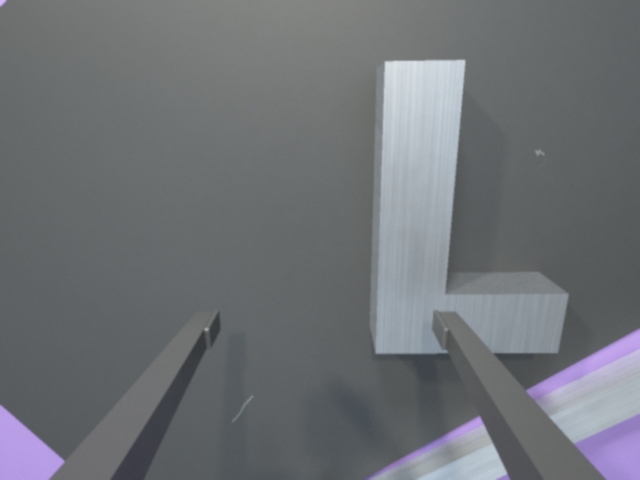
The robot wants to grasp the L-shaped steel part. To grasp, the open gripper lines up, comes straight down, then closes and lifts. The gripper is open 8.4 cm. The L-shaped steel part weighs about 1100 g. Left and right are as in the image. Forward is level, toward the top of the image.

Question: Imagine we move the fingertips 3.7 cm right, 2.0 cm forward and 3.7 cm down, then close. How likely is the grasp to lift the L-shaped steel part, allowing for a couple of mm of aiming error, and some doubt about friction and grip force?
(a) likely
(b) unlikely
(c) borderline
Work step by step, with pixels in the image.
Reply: Open fingertips: (315, 243) and (495, 243)
Their height above the table: 0.9 cm
Way in: clear.
The fingers overlap it by 1.7 cm from their tips.
Width at the pads: 2.9 cm
Once gripped, the pads press on it head-on.
Weight: about 1100 g
Center of mass: (435, 246), 1.2 cm horizontally from the middle of where it's gripped
The pads can hold that.
Answer: a

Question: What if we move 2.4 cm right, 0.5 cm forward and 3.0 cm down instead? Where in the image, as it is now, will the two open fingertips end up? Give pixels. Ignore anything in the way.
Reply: (287, 279) and (469, 279)

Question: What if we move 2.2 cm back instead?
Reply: (223, 366) and (427, 367)

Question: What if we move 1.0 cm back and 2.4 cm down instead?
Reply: (234, 314) and (417, 314)

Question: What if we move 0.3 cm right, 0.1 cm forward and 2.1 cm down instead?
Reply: (238, 293) and (427, 293)

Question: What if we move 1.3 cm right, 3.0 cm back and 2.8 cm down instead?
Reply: (266, 347) and (440, 347)
